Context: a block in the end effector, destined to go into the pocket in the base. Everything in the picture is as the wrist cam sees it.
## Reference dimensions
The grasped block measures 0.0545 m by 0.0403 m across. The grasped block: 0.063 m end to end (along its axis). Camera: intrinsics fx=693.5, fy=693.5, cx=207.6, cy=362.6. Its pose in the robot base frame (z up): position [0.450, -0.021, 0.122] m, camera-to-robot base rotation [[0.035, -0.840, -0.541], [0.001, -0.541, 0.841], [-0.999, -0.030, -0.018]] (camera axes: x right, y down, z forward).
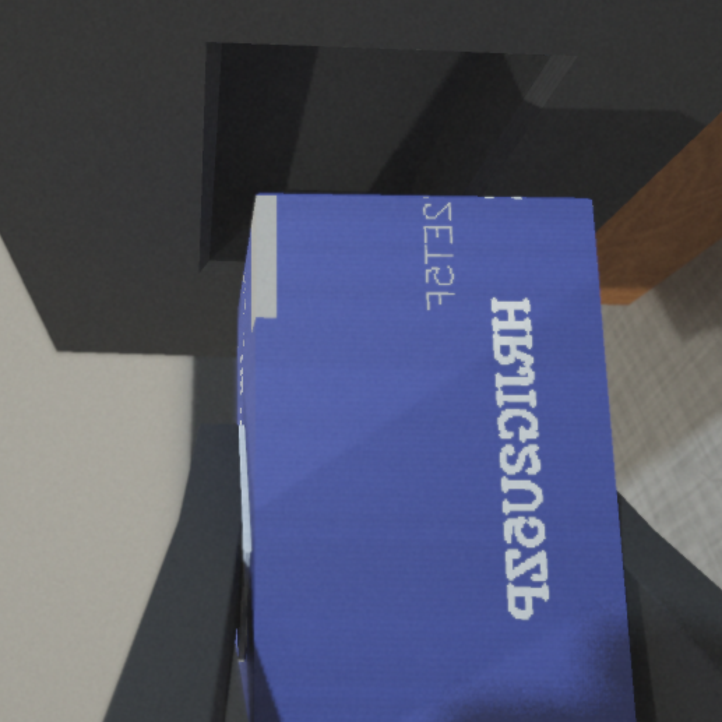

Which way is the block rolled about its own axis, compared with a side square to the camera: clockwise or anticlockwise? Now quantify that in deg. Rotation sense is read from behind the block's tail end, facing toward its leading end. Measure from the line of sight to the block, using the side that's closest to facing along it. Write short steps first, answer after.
Across its leading end, its midline runs from (247,263) to (495,266)
Square to the camera, that would run from (249,271) to (504,257)
So it's rolled about 13° clockwise
Final answer: 13° clockwise
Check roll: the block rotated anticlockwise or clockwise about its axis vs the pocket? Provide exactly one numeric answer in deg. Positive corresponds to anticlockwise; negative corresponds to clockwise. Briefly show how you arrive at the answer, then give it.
Across its leading end, its midline runs from (247,263) to (495,266)
Matched to the pocket, that would run from (247,262) to (494,267)
So it's rolled about 1° anticlockwise
Final answer: 1
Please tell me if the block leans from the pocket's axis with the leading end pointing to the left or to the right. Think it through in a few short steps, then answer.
Leading end at (371,265)
50 mm back along its center line: (380,592)
If it were straight, that would be at (394,596)
The difference has a component of 13.5 px to the left
At about 7.36 px/mm, that's 13.5 / 7.36 = 1.8 mm
Its tail end leans asin(1.8 / 50) = 2° that way, so its leading end points to the right
Final answer: Right
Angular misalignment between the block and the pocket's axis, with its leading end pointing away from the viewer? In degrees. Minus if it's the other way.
-10
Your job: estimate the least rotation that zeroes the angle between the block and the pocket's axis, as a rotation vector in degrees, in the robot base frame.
[0, 0, 11]
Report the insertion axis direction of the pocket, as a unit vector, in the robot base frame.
[0.60, 0.80, 0.00]
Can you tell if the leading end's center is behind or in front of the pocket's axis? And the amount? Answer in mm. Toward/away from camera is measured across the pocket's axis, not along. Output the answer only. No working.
2.5 mm behind
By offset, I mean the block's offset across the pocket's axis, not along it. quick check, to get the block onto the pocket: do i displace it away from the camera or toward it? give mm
toward the camera, 2.5 mm
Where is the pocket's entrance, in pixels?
(342,191)
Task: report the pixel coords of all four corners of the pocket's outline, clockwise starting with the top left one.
(221,54), (554,67), (416,276), (209,269)
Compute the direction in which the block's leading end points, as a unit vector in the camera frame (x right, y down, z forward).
[0.02, -0.98, 0.17]
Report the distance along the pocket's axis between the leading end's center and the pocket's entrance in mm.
12.6 mm
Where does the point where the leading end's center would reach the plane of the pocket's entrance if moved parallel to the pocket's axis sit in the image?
(367,197)
